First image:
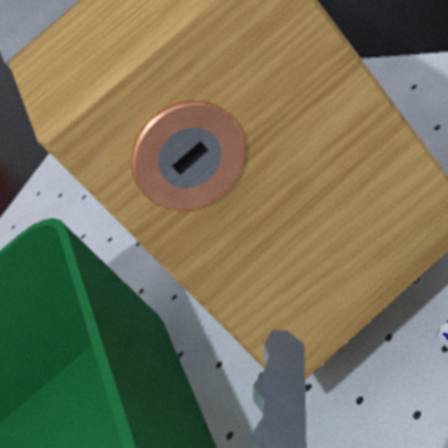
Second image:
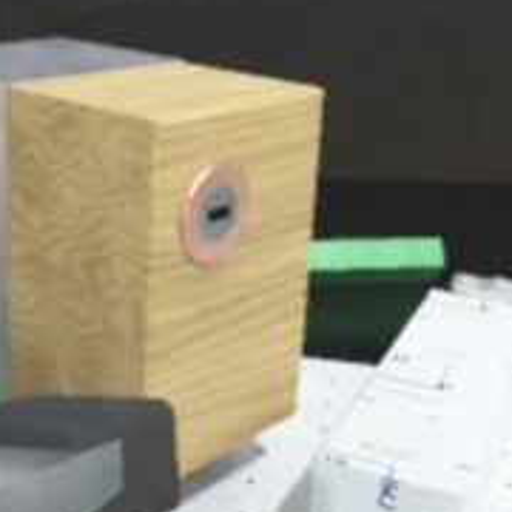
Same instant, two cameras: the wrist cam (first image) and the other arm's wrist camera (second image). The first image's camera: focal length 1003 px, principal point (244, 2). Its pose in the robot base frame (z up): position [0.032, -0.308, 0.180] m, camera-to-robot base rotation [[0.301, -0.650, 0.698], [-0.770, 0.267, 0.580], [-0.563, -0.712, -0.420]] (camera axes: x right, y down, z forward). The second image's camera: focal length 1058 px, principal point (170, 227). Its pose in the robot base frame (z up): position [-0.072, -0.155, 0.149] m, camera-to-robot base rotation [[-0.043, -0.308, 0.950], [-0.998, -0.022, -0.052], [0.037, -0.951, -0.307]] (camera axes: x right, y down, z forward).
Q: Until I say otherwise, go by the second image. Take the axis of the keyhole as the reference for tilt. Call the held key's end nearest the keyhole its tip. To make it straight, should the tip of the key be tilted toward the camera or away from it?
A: The tip should be tilted 21° toward the camera.
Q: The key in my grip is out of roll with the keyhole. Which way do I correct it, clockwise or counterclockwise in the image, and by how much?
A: Counterclockwise, by 37°.
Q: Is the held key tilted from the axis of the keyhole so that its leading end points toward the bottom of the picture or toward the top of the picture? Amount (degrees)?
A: down, 5°
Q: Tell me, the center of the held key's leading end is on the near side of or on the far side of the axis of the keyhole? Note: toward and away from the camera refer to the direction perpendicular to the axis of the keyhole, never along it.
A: near side
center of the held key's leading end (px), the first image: (279, 337)
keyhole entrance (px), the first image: (190, 157)
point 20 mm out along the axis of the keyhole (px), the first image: (221, 203)
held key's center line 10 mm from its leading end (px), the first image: (278, 383)
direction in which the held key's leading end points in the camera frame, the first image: [0.04, -0.30, 0.95]
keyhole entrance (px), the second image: (218, 214)
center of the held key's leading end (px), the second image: (456, 283)
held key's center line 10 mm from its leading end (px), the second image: (498, 291)
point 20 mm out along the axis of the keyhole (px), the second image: (293, 236)
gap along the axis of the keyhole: 58.8 mm
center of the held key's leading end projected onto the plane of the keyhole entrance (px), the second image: (207, 210)
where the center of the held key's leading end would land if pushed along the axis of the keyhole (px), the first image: (170, 165)
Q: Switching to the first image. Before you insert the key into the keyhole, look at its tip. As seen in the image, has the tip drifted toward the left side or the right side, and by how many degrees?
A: The right side, 22 degrees
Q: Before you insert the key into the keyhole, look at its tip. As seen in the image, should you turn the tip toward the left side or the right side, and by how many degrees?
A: The left side, 22 degrees
